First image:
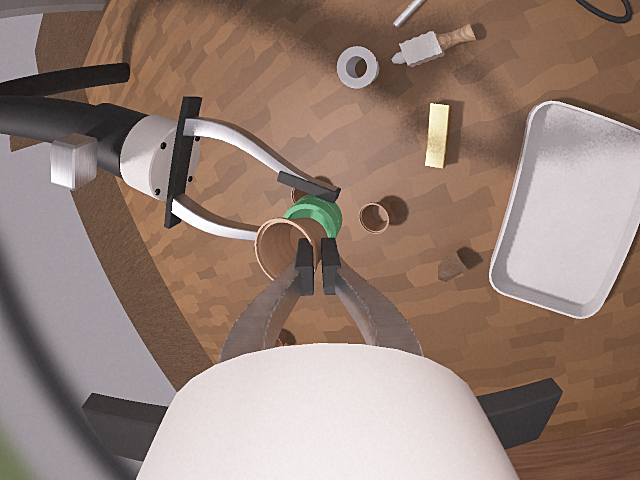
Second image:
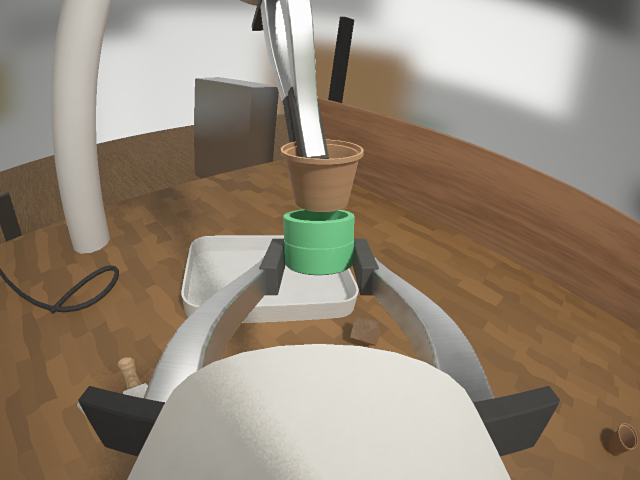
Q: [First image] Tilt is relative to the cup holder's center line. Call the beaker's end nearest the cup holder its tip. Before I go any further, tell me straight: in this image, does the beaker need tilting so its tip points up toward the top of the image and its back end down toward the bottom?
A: Yes

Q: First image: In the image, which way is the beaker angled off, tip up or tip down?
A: Tip down

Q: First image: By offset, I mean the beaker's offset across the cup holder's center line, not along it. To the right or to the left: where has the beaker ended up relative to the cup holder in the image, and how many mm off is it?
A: To the right, 2 mm

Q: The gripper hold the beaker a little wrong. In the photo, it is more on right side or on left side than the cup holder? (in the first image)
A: Right side

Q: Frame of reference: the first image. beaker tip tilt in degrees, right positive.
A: 14

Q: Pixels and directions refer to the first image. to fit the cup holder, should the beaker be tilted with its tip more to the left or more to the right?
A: left

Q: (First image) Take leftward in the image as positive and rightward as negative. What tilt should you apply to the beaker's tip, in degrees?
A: 14°

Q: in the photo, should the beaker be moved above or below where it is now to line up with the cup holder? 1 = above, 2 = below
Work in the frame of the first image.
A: 1

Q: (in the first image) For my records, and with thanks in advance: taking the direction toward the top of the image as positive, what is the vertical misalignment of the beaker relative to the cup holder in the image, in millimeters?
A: -2 mm

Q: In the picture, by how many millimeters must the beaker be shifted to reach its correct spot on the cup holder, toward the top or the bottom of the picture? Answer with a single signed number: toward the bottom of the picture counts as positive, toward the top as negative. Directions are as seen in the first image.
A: -2 mm
